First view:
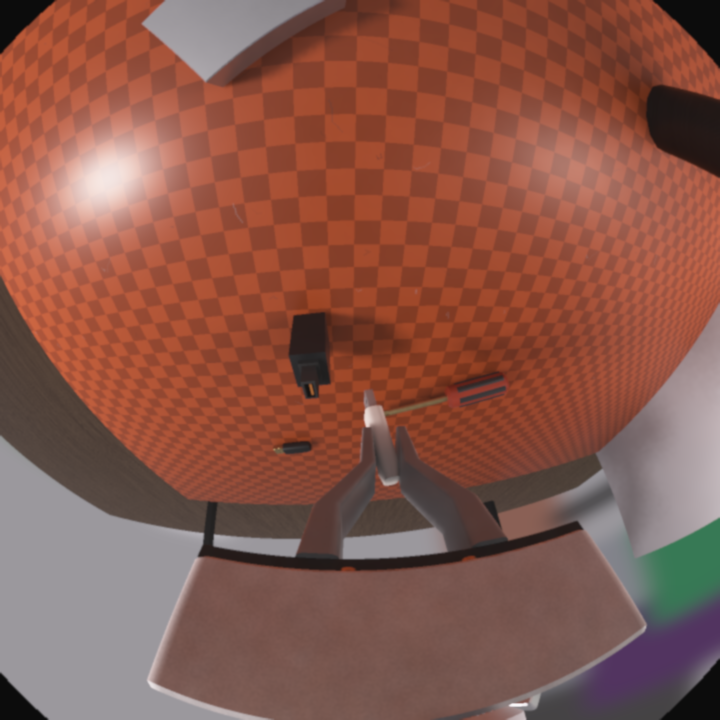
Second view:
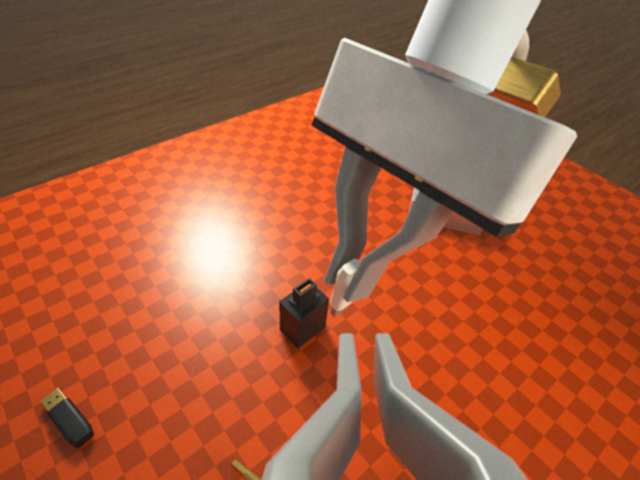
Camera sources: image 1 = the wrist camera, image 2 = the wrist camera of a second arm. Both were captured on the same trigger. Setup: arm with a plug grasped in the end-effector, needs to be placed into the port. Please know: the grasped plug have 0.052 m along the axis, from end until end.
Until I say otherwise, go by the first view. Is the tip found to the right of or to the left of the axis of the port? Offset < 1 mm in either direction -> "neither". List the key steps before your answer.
Tip at (368, 395), port at (310, 390)
Gap along the axis ≈ 7.4 mm
Pushed straight in, it lands at (366, 385)
Its miss has a component of 57.0 px to the right
Scale that way ≈ 1.72 px/mm
Offset = 57.0 / 1.72 = 33.1 mm
=> Right
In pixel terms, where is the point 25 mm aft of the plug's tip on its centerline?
(378, 433)
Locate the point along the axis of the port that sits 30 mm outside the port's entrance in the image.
(309, 435)
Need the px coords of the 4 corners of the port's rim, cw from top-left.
(303, 384), (312, 383), (316, 397), (307, 397)
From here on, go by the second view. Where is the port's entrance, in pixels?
(305, 286)
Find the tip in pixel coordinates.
(338, 310)
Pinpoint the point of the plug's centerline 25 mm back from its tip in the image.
(345, 290)
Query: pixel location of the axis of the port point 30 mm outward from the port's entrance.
(306, 258)
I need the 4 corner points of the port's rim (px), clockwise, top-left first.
(295, 288), (309, 279), (314, 283), (300, 293)
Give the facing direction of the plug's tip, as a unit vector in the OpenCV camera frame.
[-0.12, 0.61, 0.79]
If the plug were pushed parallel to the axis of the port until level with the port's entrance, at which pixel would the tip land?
(337, 316)
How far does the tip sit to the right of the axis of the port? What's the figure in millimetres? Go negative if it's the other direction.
24.6
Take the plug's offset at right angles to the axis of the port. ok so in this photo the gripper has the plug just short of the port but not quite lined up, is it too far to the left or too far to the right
too far to the right
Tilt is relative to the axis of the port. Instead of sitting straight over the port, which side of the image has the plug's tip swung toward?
Left
